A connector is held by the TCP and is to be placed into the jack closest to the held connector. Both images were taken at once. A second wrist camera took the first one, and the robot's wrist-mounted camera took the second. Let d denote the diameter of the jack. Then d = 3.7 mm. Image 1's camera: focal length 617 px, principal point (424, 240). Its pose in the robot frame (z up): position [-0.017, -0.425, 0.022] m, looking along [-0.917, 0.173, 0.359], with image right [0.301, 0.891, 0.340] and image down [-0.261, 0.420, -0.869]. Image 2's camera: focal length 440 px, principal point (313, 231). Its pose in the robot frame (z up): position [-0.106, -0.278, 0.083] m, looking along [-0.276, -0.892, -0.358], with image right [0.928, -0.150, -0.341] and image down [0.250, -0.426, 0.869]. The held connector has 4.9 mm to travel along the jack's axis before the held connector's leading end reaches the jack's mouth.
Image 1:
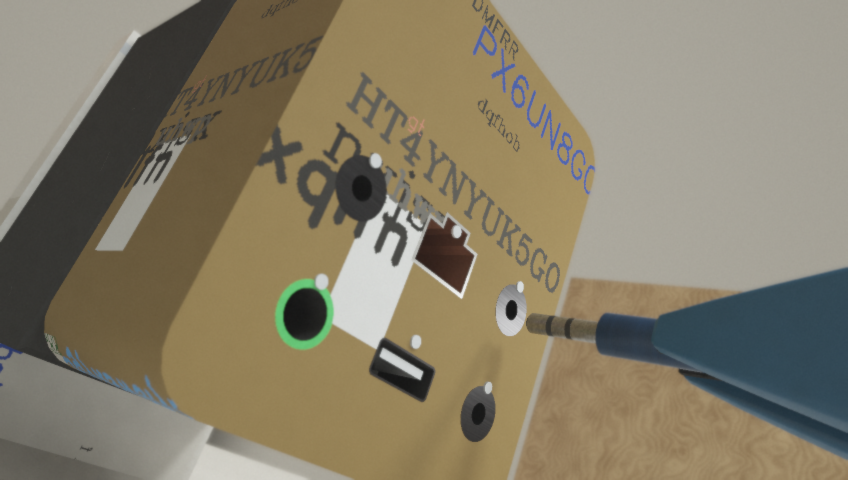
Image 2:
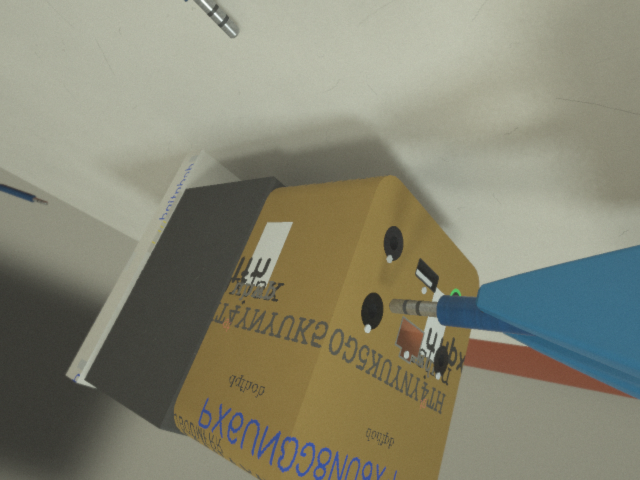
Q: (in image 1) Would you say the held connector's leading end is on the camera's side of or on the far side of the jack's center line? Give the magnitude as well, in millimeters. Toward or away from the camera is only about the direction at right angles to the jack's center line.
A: Camera's side, 1 mm
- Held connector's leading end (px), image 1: (529, 322)
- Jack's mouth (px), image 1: (511, 310)
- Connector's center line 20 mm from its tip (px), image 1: (642, 339)
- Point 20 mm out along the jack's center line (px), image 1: (615, 319)
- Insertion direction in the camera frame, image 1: [-0.72, 0.01, 0.70]
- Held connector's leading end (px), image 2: (392, 305)
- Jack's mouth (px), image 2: (372, 310)
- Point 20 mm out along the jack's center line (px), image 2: (446, 321)
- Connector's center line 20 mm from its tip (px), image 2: (470, 312)
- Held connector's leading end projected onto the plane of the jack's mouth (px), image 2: (375, 303)
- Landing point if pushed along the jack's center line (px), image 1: (506, 320)
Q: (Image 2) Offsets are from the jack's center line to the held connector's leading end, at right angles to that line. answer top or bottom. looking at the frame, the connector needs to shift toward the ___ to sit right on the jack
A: bottom
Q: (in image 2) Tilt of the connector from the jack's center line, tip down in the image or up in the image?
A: Down
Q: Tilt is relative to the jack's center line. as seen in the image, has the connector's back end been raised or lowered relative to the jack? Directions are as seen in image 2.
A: it's been raised.
